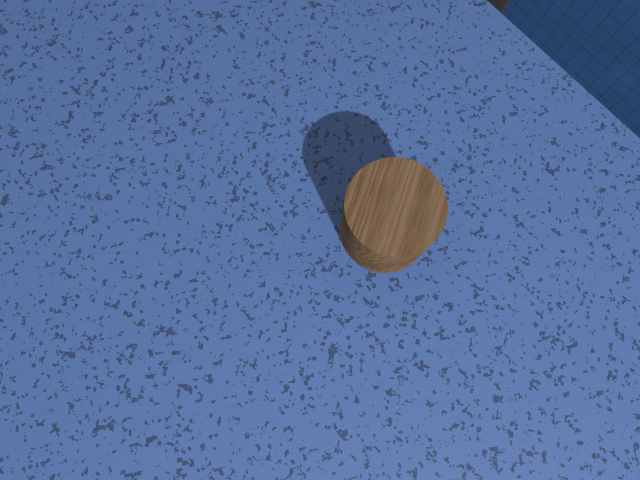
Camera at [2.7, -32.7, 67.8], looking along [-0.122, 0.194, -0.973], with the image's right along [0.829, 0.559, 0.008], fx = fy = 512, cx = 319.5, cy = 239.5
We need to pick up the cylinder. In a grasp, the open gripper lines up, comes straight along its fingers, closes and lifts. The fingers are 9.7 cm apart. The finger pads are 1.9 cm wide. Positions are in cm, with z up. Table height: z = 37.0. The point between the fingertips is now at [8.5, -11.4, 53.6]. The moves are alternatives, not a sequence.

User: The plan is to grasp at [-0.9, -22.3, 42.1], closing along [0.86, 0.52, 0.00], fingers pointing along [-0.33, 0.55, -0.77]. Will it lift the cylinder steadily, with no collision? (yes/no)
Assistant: no

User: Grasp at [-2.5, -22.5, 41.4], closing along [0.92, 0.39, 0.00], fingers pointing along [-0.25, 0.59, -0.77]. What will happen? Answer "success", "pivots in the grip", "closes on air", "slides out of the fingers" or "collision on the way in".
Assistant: collision on the way in

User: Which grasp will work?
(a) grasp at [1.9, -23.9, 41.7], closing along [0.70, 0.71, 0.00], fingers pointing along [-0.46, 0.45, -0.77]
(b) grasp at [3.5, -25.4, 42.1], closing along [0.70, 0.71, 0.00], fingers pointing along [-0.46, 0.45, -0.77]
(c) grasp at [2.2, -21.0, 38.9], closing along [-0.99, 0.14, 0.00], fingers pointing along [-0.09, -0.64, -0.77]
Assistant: (a)

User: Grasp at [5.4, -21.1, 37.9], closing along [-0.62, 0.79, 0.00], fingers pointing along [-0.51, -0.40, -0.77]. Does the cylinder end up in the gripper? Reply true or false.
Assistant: false

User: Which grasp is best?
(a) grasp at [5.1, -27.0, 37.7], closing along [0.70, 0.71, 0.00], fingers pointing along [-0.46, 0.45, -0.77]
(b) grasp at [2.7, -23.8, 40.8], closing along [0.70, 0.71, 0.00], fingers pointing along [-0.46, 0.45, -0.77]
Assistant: (b)

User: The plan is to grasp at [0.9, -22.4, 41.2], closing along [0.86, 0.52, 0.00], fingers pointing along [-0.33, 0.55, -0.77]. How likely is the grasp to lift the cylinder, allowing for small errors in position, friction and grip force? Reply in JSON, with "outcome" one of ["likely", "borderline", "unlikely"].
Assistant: {"outcome": "likely"}

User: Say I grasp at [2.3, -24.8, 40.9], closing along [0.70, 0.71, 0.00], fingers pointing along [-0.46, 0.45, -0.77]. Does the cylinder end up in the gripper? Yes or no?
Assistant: Yes

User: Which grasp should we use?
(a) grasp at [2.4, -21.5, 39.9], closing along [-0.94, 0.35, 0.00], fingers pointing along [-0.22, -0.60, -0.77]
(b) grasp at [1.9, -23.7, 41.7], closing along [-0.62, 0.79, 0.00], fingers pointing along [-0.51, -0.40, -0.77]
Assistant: (b)
